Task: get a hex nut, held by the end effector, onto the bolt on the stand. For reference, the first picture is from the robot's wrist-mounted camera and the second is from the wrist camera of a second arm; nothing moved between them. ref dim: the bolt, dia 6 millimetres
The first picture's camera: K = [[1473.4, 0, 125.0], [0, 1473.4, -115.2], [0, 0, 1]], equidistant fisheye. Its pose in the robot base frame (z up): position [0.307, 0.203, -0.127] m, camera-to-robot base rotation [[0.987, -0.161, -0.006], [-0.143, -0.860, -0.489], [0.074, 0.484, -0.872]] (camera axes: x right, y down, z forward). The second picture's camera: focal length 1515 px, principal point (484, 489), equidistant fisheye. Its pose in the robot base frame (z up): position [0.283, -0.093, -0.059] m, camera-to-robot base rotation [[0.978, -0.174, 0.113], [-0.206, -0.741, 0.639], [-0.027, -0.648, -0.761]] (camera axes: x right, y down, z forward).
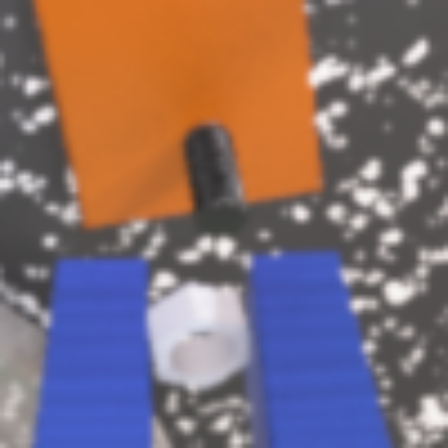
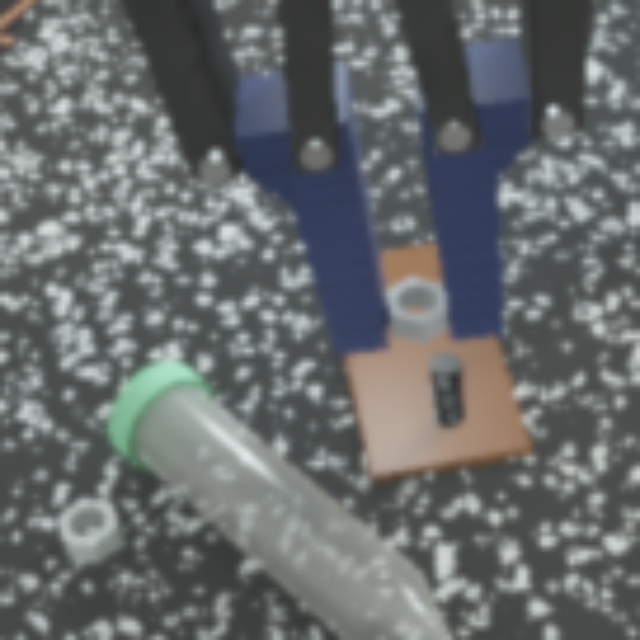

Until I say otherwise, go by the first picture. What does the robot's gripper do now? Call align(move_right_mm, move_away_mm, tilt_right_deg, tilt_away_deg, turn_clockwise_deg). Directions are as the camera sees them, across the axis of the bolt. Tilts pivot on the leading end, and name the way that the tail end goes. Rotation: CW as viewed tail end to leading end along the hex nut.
align(4.7, -1.5, -4, -2, 0)
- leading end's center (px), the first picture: (193, 317)
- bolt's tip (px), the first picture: (222, 220)
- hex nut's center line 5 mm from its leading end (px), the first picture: (202, 352)
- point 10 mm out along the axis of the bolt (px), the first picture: (234, 284)
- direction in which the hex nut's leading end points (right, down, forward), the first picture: [-0.14, -0.50, 0.85]
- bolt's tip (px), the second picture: (445, 362)
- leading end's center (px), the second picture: (416, 321)
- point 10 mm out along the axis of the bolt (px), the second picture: (443, 320)
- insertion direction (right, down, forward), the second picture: [0.03, 0.65, 0.76]
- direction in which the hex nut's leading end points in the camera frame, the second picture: [-0.04, 0.63, 0.77]
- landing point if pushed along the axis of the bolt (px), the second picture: (421, 373)
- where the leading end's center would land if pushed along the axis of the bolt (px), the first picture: (181, 238)
